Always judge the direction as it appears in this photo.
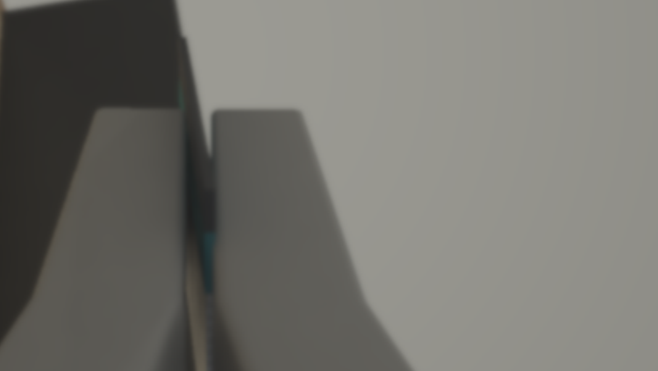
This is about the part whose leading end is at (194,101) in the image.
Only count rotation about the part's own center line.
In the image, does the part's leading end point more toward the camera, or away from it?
toward

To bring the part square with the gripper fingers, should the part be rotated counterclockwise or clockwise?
clockwise
